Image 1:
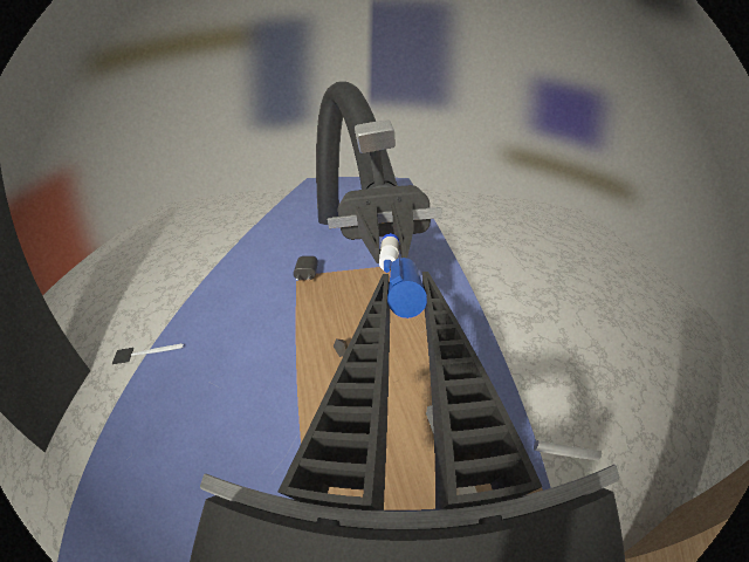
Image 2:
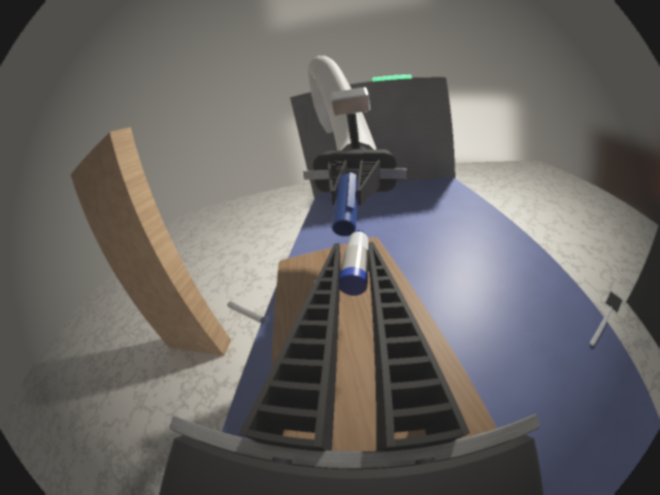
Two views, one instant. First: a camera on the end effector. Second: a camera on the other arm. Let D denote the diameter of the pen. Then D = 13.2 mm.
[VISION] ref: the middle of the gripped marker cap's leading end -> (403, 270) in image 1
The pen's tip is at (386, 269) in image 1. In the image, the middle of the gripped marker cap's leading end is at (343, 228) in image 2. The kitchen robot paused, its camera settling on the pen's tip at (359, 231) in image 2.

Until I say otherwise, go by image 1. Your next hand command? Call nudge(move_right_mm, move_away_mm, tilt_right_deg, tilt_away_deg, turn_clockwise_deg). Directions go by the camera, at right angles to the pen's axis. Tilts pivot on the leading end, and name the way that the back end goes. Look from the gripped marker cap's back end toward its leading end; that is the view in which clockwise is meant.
nudge(-11.1, 1.8, -1, 14, 0)
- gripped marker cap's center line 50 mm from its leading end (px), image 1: (406, 294)
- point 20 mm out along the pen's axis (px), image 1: (384, 285)
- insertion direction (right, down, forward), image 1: [0.10, -0.48, 0.87]
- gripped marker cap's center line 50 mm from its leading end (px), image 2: (347, 186)
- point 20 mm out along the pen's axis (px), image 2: (361, 217)
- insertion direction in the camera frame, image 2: [-0.17, 0.58, -0.80]
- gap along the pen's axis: 2.9 mm
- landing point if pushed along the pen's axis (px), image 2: (343, 230)
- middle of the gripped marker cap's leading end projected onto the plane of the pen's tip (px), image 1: (403, 268)

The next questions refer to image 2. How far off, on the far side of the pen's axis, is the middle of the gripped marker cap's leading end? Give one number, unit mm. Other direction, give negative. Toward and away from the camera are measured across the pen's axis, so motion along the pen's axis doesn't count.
1.8

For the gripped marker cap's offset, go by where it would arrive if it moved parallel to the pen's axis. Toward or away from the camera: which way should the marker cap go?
Toward the camera
